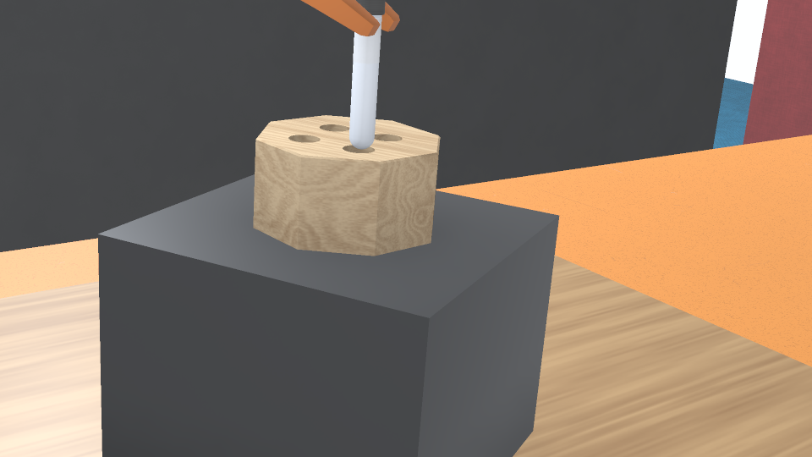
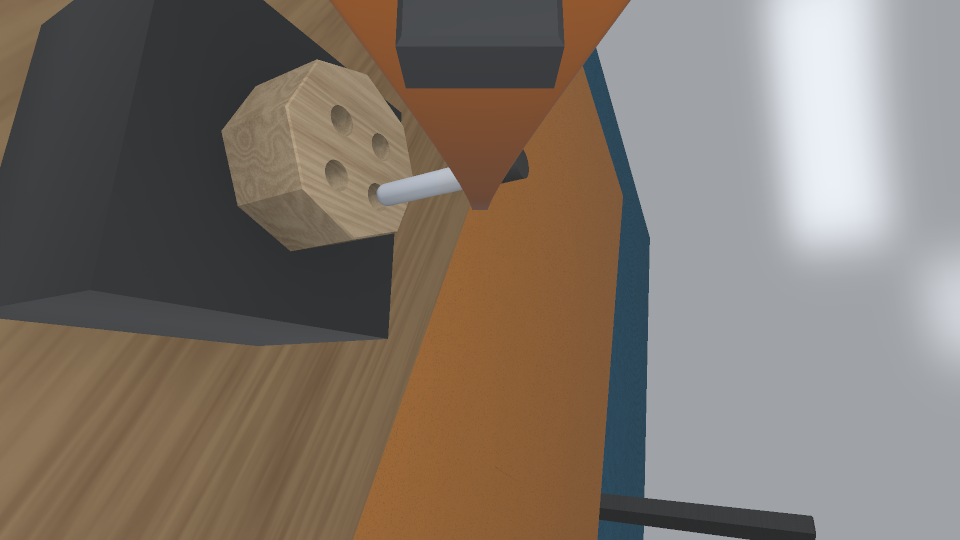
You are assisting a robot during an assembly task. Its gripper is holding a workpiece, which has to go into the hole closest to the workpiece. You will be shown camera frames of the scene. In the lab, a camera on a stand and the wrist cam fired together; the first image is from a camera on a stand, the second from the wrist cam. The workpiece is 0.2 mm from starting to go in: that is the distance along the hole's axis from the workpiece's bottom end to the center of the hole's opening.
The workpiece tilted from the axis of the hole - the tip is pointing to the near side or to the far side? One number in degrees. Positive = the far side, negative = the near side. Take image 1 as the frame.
-0.2

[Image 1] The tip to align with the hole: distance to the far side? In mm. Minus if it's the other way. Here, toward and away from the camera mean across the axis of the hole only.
-0.1
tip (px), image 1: (361, 148)
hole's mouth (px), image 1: (358, 149)
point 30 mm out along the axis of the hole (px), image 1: (364, 57)
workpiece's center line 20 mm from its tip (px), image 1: (364, 88)
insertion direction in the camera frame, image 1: [-0.07, 0.95, 0.31]
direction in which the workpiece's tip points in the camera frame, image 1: [-0.07, 0.95, 0.31]
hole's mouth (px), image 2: (377, 197)
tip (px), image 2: (379, 196)
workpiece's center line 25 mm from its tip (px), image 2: (435, 183)
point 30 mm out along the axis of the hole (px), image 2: (446, 181)
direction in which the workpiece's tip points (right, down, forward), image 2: [-0.88, 0.11, 0.47]
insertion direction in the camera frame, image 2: [-0.88, 0.11, 0.47]
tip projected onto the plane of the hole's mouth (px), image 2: (378, 196)
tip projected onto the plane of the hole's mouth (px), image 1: (361, 149)

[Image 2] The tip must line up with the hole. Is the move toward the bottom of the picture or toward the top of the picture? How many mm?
down, 0.1 mm
